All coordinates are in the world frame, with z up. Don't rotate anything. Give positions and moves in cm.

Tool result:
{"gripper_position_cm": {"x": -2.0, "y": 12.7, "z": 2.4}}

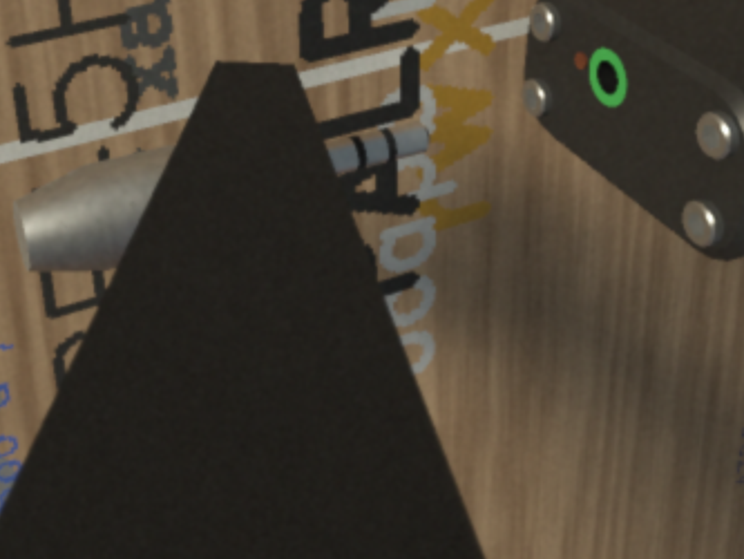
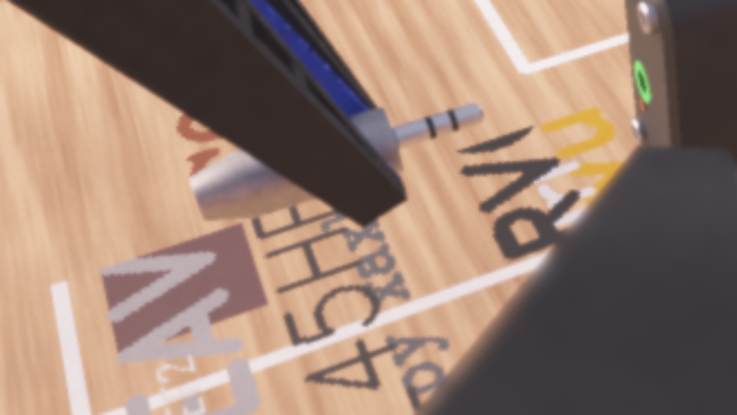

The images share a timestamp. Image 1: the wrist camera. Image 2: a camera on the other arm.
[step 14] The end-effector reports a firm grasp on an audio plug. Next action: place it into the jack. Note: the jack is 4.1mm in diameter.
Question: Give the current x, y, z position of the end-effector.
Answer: {"x": -2.0, "y": 12.7, "z": 2.4}
